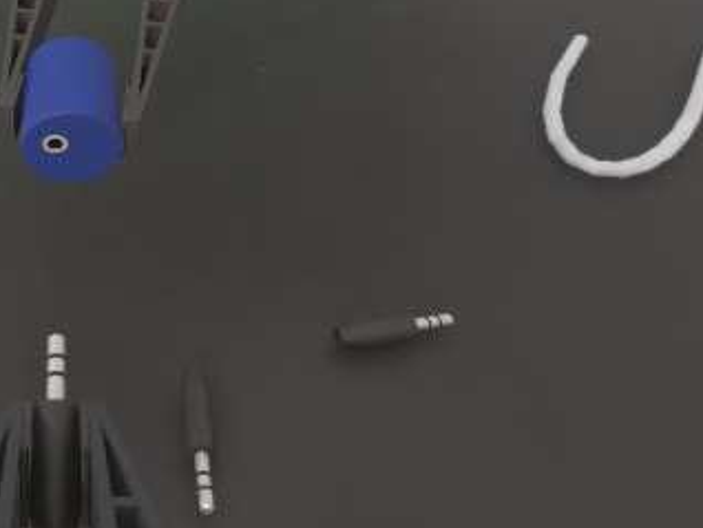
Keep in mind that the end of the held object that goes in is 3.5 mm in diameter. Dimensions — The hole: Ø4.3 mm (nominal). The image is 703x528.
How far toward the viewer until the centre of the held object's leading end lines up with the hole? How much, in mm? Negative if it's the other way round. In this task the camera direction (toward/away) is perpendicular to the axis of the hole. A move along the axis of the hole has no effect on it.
0.9
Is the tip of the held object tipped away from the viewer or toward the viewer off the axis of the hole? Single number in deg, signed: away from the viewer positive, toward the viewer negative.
0
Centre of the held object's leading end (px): [56, 336]
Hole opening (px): [55, 143]
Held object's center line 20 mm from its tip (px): [55, 443]
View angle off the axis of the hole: 46 degrees
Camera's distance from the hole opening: 17.1 cm
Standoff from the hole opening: 53.0 mm
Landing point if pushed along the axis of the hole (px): [57, 146]
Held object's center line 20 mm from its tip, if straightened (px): [56, 443]
